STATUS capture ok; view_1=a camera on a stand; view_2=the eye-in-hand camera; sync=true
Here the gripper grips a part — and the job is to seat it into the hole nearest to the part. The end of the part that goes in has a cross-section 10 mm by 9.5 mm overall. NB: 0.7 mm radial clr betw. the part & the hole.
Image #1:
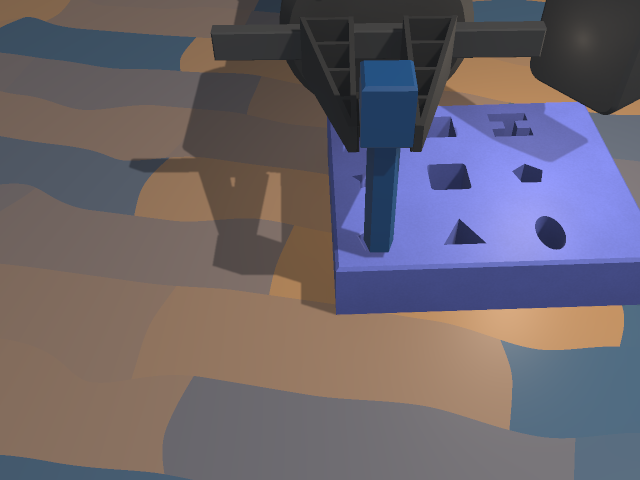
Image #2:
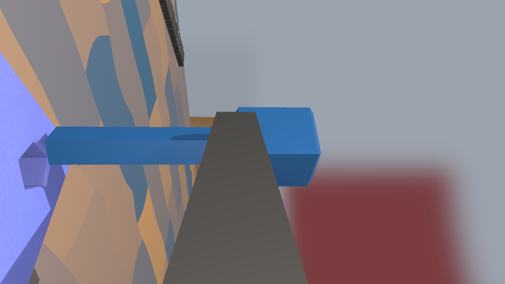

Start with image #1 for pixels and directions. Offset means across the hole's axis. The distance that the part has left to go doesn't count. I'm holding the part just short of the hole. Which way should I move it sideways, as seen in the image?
Left.
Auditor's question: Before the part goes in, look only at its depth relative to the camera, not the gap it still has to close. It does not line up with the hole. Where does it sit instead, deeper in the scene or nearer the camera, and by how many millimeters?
Nearer the camera, 5.4 mm
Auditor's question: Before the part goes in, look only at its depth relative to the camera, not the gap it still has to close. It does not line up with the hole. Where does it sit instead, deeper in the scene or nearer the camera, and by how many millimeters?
Nearer the camera, 5.4 mm
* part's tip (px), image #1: (378, 243)
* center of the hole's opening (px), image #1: (375, 238)
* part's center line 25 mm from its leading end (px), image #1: (381, 186)
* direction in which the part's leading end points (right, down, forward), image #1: [0.02, 0.70, 0.71]
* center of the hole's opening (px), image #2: (36, 167)
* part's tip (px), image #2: (56, 147)
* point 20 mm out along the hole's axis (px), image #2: (120, 166)
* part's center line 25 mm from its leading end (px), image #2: (156, 147)
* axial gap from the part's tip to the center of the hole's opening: 3.1 mm
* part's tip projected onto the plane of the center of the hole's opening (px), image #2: (43, 147)
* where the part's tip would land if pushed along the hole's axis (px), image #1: (378, 249)
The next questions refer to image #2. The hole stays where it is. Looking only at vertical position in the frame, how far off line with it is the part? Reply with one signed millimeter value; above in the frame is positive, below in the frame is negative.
+4.9 mm
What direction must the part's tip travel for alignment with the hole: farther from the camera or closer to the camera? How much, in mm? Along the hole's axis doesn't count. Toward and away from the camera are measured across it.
2.7 mm closer
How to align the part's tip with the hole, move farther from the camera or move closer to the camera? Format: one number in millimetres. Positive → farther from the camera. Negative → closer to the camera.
-2.7
